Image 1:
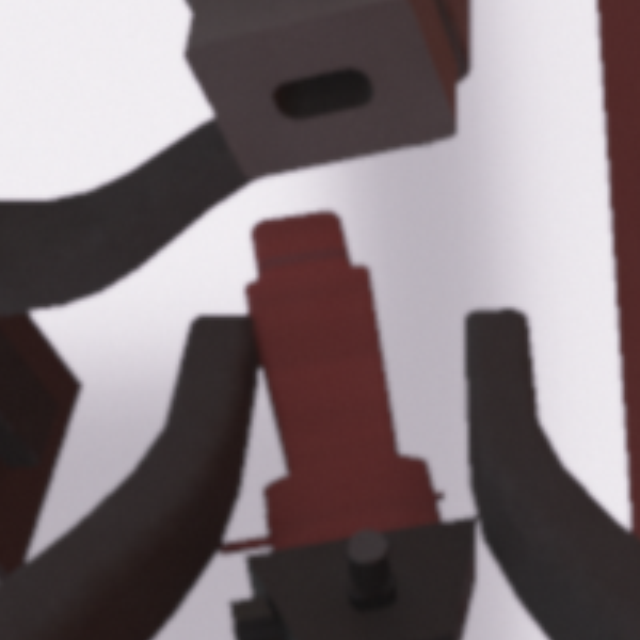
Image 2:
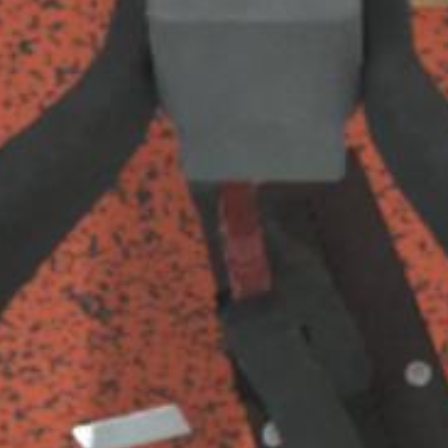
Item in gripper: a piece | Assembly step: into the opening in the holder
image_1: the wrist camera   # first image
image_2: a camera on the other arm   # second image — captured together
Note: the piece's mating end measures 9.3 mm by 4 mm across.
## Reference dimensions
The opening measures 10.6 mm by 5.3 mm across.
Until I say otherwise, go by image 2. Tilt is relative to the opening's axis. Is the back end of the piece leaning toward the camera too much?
No
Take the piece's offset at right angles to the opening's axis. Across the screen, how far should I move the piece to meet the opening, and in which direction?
4 mm to the right
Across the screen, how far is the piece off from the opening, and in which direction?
4 mm to the left
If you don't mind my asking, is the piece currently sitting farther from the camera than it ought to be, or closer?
closer
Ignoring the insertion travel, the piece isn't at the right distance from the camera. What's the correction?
Move it farther from the camera.
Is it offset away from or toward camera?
Toward
